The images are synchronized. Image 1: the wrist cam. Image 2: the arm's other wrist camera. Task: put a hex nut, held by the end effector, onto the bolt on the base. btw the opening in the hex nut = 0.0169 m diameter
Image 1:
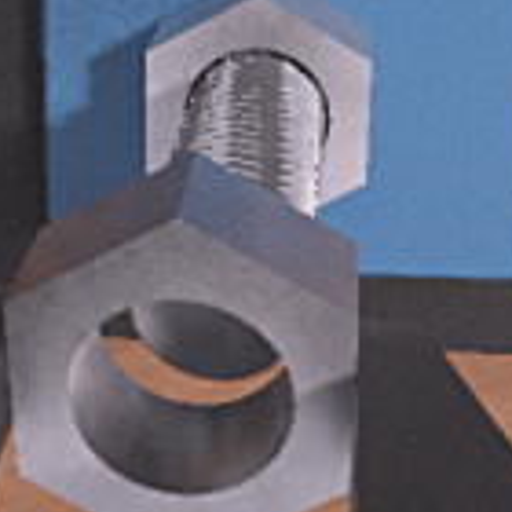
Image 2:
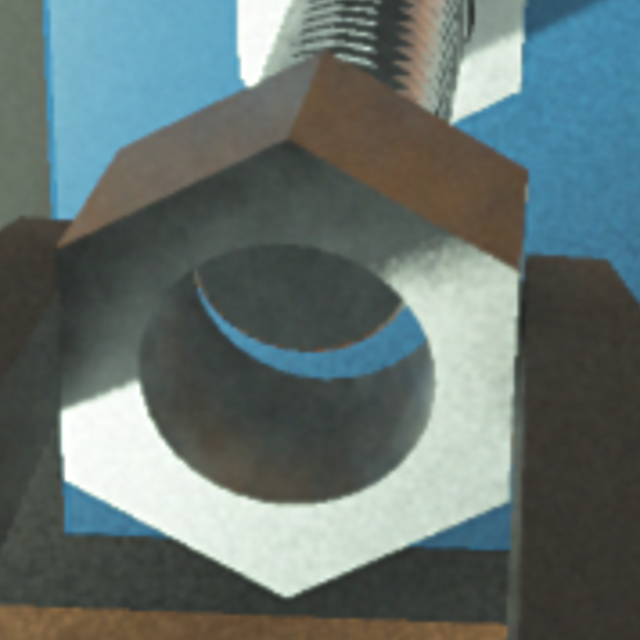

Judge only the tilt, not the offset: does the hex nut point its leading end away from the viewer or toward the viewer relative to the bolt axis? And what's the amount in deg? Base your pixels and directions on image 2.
0°
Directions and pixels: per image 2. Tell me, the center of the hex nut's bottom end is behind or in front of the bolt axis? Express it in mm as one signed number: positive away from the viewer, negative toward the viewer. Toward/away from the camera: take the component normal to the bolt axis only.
-0.6
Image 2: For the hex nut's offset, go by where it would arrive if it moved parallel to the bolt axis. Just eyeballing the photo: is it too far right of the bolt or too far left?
It's too far right.
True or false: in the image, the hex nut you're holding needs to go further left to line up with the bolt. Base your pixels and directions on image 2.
True
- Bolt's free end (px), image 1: (217, 305)
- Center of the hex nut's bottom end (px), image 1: (197, 316)
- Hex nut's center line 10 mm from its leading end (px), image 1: (185, 377)
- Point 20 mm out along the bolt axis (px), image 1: (192, 433)
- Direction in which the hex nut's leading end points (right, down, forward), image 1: [-0.05, -0.30, 0.95]
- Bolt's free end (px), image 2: (304, 251)
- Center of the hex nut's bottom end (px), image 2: (324, 263)
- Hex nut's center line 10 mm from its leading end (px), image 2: (297, 344)
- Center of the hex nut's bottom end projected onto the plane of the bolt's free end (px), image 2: (328, 249)
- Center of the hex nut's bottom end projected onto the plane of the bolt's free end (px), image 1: (199, 306)
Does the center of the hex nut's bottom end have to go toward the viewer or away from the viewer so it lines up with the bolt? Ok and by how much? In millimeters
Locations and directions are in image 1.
Toward, 0.5 mm
